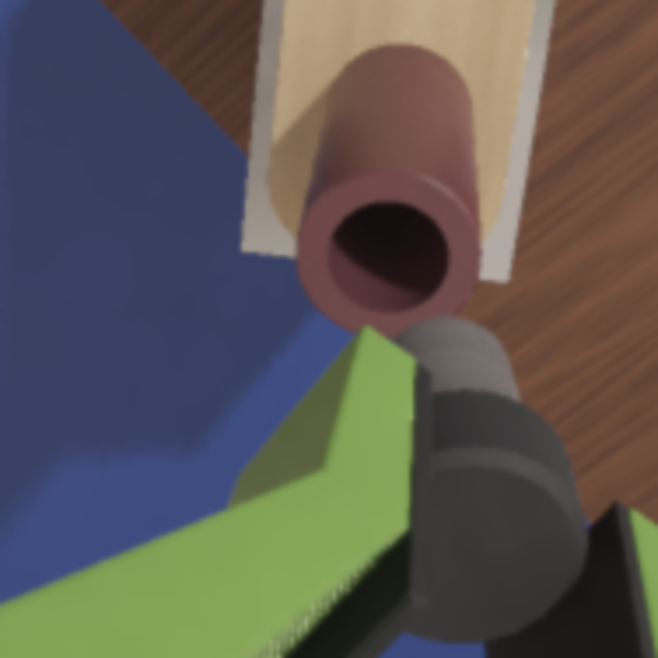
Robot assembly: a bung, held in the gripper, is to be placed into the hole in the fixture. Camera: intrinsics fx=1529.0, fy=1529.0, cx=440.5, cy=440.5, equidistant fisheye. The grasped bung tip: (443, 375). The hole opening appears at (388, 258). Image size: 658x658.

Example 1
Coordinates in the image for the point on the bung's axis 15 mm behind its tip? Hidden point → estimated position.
(455, 463)

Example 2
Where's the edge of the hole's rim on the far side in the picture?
(386, 313)

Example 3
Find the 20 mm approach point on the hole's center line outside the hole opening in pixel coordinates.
(382, 335)

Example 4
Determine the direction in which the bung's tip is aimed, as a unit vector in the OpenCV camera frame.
[-0.06, -0.52, 0.85]

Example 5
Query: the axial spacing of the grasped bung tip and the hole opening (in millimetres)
37.2

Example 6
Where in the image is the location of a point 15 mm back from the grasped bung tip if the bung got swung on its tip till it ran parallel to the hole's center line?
(444, 460)

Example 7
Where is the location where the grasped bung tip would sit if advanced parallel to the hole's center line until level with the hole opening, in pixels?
(443, 221)

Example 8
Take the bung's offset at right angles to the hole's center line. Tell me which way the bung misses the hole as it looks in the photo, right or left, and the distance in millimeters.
Right, 6.1 millimeters

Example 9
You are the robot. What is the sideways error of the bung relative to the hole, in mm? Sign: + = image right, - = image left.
+6.1 mm

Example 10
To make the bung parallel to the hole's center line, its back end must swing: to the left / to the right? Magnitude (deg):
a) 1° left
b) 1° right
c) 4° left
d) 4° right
c

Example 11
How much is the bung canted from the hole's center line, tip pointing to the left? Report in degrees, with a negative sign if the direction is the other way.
4

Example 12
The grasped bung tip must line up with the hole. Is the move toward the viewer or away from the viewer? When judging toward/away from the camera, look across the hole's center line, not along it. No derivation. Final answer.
Away

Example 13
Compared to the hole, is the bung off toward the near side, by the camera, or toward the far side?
Toward the near side, 4.8 mm.

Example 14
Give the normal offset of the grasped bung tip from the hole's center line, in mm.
7.8
